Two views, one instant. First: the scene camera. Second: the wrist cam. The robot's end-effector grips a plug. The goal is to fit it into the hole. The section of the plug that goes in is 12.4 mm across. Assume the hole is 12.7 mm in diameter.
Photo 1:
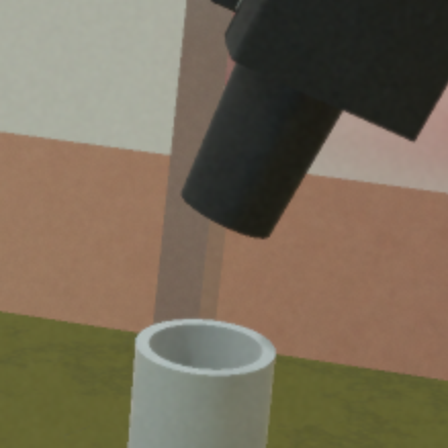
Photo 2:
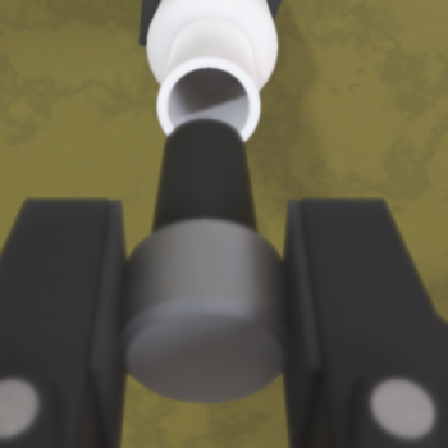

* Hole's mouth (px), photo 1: (205, 346)
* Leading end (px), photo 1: (225, 213)
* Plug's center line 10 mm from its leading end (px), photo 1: (266, 132)
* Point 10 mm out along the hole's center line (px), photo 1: (213, 262)
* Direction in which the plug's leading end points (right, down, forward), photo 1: [-0.42, 0.86, 0.29]
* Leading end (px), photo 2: (204, 149)
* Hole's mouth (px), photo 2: (208, 107)
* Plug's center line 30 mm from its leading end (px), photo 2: (204, 351)
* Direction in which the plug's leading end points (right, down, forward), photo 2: [0.00, -0.59, 0.81]
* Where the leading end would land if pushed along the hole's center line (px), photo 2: (207, 112)
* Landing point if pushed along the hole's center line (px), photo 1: (213, 347)

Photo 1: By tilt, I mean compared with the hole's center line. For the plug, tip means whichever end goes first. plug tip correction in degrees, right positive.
21

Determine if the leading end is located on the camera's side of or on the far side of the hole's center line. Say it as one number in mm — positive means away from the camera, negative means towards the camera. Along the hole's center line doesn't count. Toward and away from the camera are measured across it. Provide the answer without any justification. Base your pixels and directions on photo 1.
-0.1

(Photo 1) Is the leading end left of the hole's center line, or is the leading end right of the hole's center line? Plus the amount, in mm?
Right, 0.9 mm

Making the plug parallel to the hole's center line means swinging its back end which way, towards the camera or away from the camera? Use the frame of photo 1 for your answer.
Towards

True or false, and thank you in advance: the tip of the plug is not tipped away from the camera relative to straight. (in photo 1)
True
